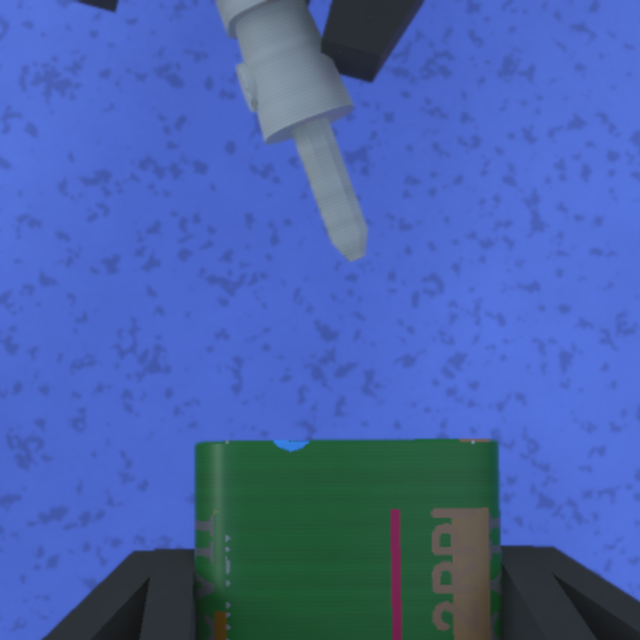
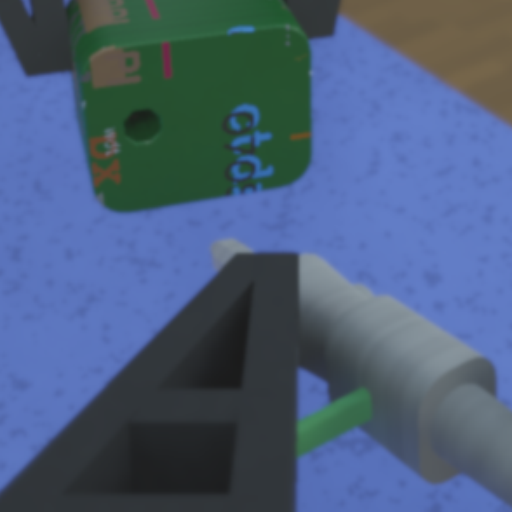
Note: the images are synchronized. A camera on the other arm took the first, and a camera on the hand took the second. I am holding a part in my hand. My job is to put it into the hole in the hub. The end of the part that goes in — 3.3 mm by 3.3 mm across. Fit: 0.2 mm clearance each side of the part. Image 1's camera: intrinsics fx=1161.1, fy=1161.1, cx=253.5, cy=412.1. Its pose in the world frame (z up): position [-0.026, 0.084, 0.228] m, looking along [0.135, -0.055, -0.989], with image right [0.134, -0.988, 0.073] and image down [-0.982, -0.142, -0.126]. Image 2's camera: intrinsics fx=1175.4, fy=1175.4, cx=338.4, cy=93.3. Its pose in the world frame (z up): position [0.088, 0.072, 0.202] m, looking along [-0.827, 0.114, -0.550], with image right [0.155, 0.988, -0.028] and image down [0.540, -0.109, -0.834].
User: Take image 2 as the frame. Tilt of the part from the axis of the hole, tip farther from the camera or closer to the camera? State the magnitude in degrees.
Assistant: 3° farther

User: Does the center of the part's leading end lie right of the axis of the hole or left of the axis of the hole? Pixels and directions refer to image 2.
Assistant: right

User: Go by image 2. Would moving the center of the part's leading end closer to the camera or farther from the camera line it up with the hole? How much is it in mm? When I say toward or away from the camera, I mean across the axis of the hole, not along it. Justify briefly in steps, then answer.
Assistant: Image 2: tip at [216, 247], hole at [142, 126]
Image 1: tip at [357, 259], hole at [413, 443]
Let g be the gap along the axis, d the offset away from image 2's camera, and s the offset to the right in image 2
s ≈ 2.9 mm
In image 2 it looks 12.9 mm out along the axis: 0.51 g + 0.86 d - 0.02 s = 12.9
In image 1 it looks 16.4 mm out along the axis: 1.0 g - 0.03 d + 0.01 s = 16.4
Solving: g = 16.5 mm, d = 5.3 mm
=> 5.3 mm closer

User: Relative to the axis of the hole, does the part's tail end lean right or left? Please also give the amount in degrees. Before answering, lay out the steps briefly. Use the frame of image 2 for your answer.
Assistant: Tip at [216, 247]
30 mm back along its center line: [426, 397]
If it were straight, that would be at [302, 483]
The difference has a component of 146.1 px right
At about 13.55 px/mm, that's 146.1 / 13.55 = 10.8 mm
Its tail end leans asin(10.8 / 30) = 21° that way, so its tip points left
=> 21° right
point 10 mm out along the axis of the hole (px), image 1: [411, 324]
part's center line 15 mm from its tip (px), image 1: [299, 97]
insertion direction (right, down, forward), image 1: [0.01, 1.00, -0.06]
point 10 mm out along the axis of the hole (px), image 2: [159, 177]
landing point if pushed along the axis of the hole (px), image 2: [183, 158]
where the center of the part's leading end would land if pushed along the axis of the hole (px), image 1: [360, 445]

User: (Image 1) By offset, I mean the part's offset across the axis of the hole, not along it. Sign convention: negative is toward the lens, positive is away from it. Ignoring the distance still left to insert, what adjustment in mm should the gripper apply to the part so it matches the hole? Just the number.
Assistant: -4.0

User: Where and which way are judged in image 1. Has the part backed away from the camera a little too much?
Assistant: Yes
